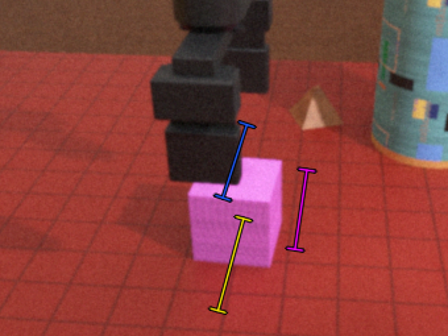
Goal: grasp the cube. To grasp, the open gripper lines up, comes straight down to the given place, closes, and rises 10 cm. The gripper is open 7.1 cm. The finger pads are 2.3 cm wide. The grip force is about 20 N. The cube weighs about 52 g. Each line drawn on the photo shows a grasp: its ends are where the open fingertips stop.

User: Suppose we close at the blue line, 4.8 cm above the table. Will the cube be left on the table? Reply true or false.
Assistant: true
